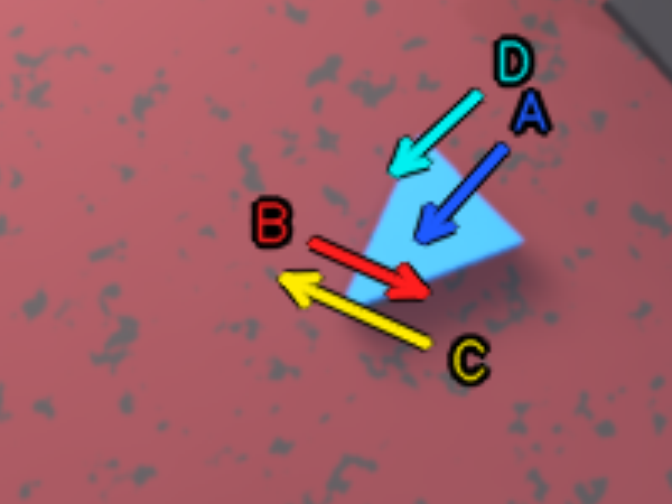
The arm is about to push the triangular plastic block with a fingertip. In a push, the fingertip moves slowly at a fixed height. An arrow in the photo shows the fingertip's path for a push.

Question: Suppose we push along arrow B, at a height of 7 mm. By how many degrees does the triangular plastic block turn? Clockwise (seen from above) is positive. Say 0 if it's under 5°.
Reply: -53
